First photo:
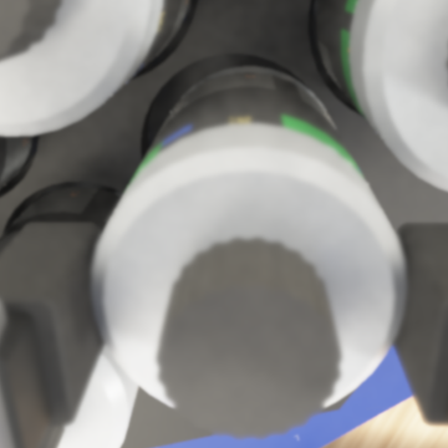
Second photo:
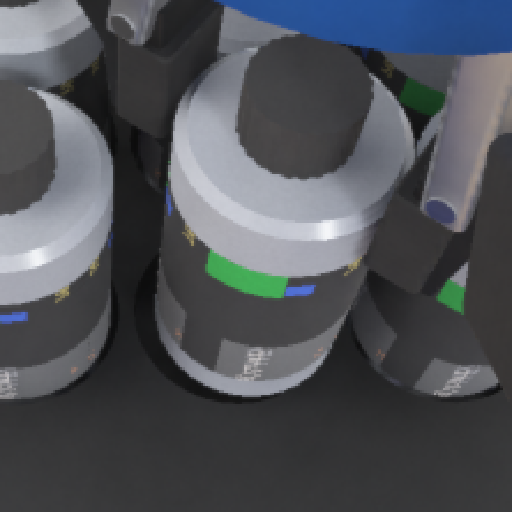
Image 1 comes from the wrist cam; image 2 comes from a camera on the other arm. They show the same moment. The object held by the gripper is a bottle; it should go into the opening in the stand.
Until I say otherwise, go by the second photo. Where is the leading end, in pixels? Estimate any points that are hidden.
[244, 314]
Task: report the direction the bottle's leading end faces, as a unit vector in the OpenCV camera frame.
[-0.04, 0.52, 0.85]
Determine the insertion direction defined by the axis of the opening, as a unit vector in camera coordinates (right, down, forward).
[-0.04, 0.52, 0.85]
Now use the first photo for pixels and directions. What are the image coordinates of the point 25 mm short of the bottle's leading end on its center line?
[248, 192]
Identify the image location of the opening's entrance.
[235, 153]
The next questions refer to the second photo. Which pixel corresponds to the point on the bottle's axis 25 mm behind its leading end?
[259, 260]
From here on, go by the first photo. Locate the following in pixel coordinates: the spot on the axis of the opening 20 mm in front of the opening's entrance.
[233, 180]
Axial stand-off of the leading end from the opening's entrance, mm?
2.2 mm
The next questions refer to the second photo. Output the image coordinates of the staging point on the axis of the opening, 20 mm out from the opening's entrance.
[242, 268]
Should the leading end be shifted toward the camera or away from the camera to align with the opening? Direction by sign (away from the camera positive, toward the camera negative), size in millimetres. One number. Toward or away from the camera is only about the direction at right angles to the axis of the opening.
+1.2
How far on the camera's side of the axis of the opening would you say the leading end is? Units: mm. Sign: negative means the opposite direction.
+1.2
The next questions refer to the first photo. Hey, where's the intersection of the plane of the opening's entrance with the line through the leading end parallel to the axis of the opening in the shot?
[248, 154]
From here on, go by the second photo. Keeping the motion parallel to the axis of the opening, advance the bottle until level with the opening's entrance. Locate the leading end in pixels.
[243, 319]
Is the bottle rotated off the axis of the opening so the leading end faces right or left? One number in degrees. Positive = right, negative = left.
0
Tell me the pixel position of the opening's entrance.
[231, 311]
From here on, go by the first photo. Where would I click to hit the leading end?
[248, 156]
